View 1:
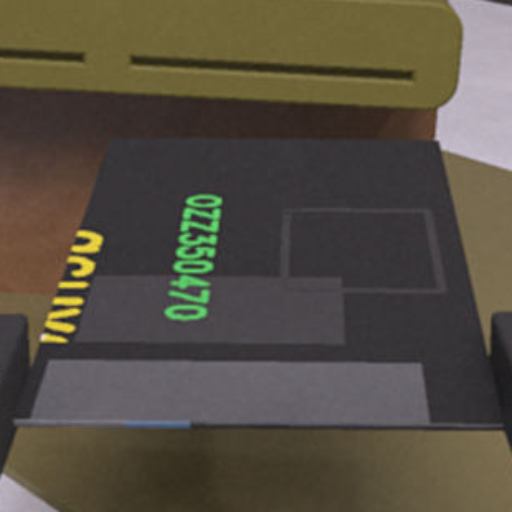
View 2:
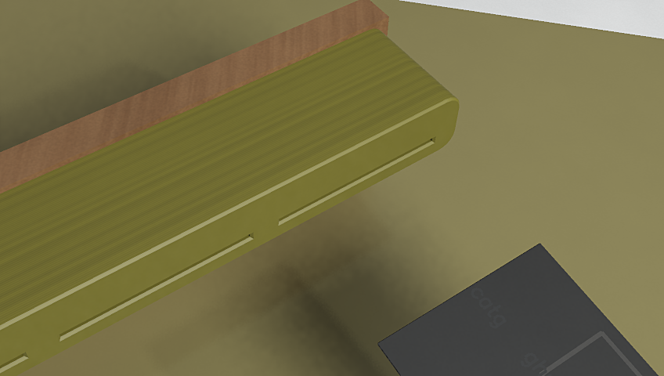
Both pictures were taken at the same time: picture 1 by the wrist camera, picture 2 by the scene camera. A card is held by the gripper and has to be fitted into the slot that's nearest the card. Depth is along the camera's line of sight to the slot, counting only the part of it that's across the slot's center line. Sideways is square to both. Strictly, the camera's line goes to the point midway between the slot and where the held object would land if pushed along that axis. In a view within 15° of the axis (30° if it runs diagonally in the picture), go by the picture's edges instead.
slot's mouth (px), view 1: [272, 69]
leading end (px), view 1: [274, 140]
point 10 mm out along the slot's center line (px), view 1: [272, 81]
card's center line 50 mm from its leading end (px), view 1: [266, 278]
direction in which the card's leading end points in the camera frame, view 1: [0.01, -0.38, 0.92]
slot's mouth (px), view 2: [360, 179]
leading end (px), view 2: [461, 291]
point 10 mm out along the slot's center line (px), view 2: [381, 201]
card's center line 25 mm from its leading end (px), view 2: [523, 368]
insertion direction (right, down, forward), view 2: [-0.58, -0.63, 0.52]
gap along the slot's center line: 44.7 mm
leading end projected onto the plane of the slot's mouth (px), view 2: [360, 183]
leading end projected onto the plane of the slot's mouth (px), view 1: [272, 79]

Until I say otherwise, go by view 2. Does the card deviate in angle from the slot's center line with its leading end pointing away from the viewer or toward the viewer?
toward

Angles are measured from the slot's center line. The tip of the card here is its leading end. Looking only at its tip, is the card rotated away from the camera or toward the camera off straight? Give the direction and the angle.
Toward the camera, 5°

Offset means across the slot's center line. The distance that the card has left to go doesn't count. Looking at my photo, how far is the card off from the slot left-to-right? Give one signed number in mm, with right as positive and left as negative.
-0.9 mm

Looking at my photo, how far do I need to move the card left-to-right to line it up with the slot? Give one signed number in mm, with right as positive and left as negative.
+0.9 mm

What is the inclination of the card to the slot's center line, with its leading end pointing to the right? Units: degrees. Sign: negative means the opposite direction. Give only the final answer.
4

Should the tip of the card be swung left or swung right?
It should be swung left.

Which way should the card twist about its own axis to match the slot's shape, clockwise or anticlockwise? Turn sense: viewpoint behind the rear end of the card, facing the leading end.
clockwise

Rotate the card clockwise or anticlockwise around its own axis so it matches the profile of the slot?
clockwise

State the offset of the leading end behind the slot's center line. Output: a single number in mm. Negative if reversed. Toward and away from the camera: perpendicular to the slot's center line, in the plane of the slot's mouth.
1.8
